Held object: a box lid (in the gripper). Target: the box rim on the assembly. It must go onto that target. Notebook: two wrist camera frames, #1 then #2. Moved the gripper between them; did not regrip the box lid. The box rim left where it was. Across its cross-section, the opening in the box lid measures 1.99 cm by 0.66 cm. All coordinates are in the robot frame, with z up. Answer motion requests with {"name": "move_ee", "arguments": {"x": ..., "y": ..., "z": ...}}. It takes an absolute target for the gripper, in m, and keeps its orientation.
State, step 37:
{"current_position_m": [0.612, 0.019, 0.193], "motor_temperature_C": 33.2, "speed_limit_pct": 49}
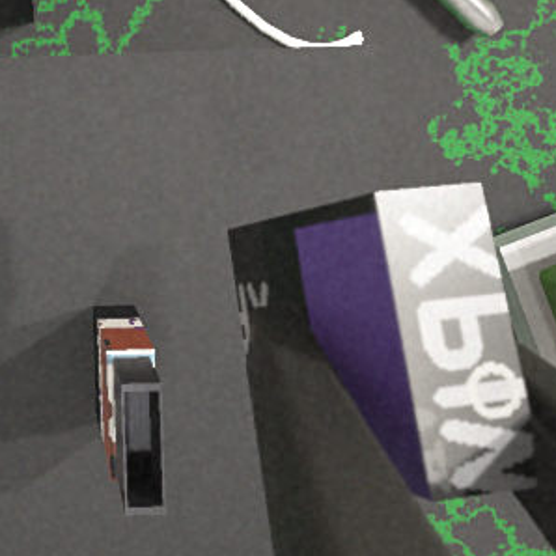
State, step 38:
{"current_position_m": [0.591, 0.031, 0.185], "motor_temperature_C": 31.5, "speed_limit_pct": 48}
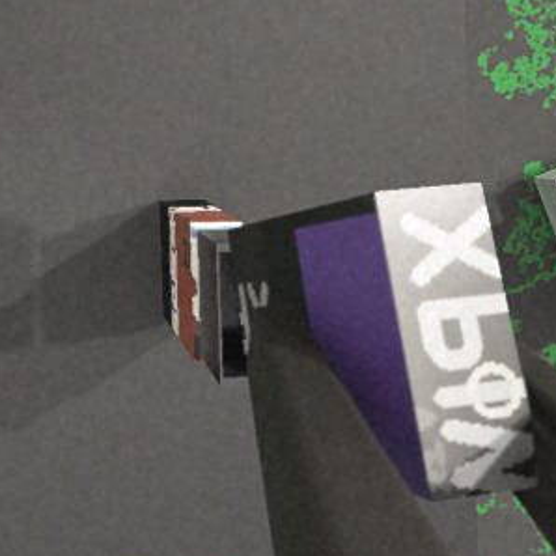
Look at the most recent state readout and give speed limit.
48%
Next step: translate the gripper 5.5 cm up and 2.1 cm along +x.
{"name": "move_ee", "arguments": {"x": 0.612, "y": 0.031, "z": 0.240}}
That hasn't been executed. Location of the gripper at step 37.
[0.612, 0.019, 0.193]
